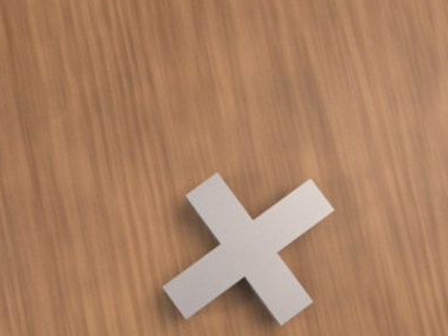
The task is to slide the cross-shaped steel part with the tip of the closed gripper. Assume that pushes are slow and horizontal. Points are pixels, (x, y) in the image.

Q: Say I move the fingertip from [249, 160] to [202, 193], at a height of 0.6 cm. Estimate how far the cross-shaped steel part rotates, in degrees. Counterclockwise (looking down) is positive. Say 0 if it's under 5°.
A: 24
